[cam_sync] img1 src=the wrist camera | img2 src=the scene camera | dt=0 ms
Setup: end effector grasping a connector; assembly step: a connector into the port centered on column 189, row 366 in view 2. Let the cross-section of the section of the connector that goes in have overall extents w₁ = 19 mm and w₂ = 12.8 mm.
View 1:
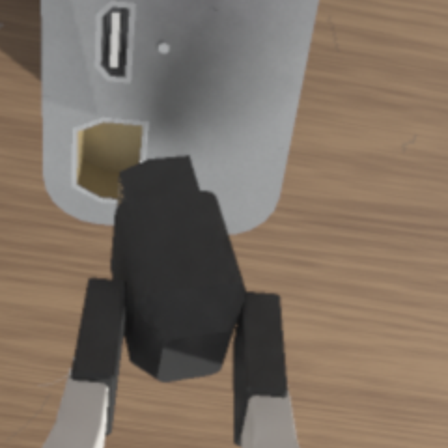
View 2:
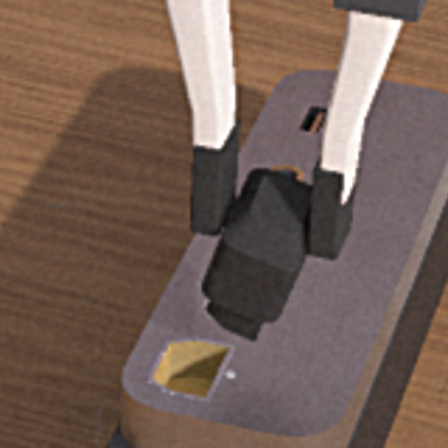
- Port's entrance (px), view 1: [108, 161]
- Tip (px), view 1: [150, 190]
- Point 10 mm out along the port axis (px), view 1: [103, 190]
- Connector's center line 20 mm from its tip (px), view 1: [173, 278]
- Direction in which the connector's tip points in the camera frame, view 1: [-0.24, -0.78, 0.59]
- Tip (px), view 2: [241, 299]
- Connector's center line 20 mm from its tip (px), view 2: [263, 246]
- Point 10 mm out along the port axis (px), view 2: [191, 330]
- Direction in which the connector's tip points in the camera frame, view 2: [-0.25, 0.64, 0.73]
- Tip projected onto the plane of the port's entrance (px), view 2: [237, 360]
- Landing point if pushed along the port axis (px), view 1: [155, 142]
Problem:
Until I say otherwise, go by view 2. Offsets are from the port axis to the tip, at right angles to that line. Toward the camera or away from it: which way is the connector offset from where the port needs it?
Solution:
Away
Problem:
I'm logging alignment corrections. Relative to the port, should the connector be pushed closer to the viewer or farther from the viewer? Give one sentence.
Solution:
It should be pushed closer to the viewer.
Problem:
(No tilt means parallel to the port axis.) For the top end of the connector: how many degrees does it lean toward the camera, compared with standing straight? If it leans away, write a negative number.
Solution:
+18°
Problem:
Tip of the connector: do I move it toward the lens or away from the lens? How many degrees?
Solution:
Toward the lens, 18°
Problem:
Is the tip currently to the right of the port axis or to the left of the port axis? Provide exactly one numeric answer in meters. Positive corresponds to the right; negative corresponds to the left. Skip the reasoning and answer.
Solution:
0.011
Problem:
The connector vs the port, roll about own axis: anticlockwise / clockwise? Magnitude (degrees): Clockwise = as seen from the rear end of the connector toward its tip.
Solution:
0°
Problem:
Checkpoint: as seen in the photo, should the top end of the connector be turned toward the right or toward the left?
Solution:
left
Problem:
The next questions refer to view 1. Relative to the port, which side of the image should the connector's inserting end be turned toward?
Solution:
Right
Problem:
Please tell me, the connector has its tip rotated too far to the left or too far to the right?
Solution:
Too far to the left.
